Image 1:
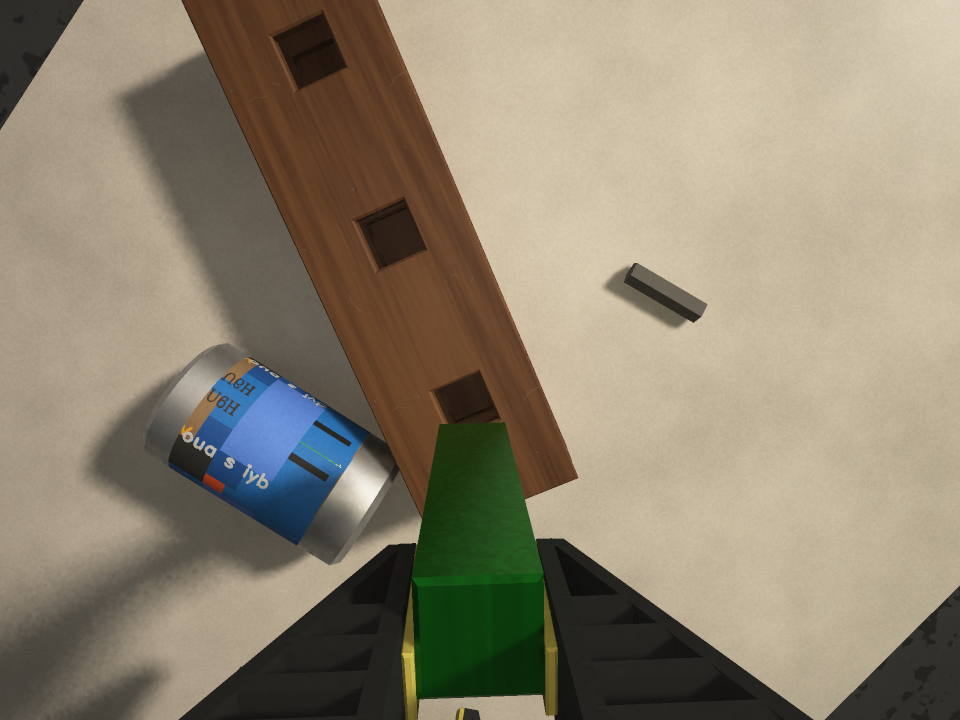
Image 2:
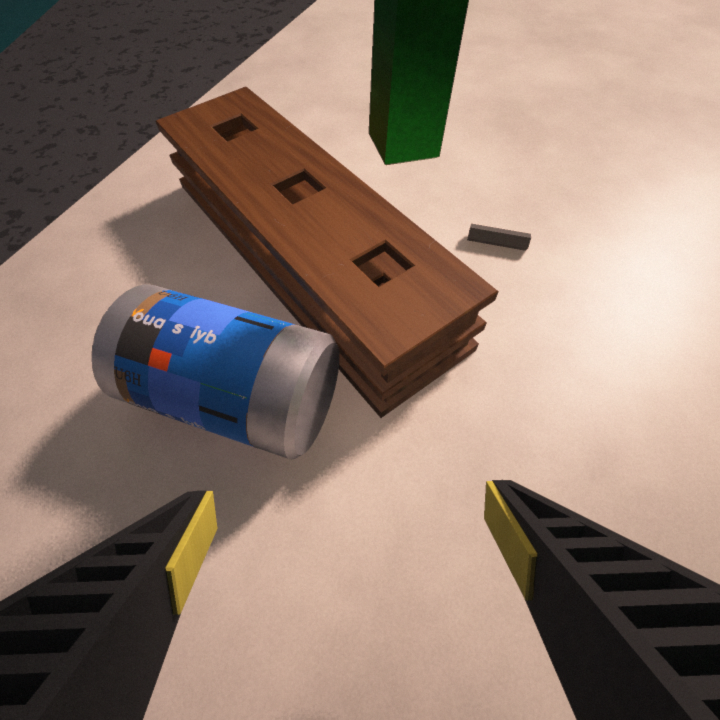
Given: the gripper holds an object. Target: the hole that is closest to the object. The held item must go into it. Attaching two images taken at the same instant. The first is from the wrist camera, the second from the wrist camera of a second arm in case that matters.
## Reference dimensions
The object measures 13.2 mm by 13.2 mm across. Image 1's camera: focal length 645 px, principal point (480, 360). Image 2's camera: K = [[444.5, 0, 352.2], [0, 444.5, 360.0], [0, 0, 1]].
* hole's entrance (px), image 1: (464, 405)
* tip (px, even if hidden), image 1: (473, 454)
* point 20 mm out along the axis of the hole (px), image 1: (460, 424)
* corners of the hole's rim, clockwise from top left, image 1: (430, 392), (478, 372), (498, 418), (451, 438)
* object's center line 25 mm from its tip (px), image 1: (474, 496)
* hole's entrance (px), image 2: (381, 262)
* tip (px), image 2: (402, 147)
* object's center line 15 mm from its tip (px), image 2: (410, 78)
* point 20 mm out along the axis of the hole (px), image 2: (384, 209)
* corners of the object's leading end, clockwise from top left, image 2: (371, 137), (418, 130), (435, 158), (386, 165)
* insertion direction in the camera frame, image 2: [0.03, 0.53, 0.85]
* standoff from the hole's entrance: 38.2 mm
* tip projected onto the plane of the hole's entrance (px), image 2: (394, 263)
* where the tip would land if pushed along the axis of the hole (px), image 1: (478, 410)

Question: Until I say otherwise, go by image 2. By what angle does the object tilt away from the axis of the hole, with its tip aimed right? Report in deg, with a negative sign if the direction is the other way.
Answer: -2

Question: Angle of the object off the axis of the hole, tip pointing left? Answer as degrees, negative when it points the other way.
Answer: 2

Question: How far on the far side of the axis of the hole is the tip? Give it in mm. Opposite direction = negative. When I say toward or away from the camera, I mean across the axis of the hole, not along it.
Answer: -0.2

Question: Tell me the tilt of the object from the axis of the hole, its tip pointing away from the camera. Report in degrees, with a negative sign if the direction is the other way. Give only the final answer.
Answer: -2

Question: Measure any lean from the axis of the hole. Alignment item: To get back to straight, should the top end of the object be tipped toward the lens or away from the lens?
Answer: The top end should be tipped 2° toward the lens.

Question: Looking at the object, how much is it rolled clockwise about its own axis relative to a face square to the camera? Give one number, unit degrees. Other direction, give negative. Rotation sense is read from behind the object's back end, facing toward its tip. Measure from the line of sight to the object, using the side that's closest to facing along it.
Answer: -22

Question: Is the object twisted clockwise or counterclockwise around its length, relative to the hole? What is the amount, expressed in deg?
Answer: clockwise, 22°

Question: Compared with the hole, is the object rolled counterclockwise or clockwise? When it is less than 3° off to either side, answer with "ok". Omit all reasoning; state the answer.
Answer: clockwise

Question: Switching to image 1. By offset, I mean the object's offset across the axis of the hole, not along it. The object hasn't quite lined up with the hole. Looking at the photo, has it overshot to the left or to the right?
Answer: It has overshot to the right.

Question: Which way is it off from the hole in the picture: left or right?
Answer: Right
